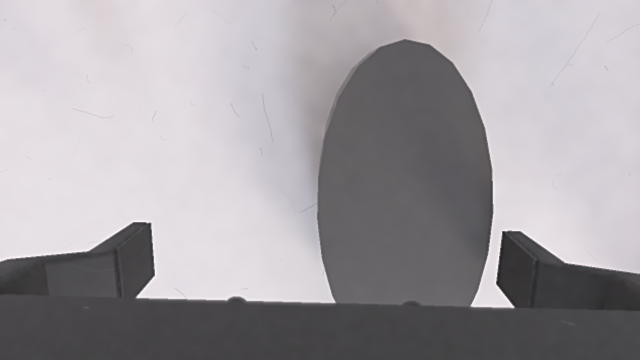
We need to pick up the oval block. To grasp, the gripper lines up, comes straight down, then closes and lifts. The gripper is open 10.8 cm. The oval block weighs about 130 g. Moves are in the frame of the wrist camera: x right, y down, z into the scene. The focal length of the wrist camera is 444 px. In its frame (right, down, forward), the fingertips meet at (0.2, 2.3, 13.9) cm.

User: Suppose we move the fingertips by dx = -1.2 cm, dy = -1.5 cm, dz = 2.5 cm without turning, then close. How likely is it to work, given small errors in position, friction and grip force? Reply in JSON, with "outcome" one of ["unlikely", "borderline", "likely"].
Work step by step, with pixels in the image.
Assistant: Open fingertips: (146, 198) and (438, 205)
Their height above the table: 0.8 cm
Way in: a finger hits the oval block at (455, 251).
Answer: {"outcome": "unlikely"}
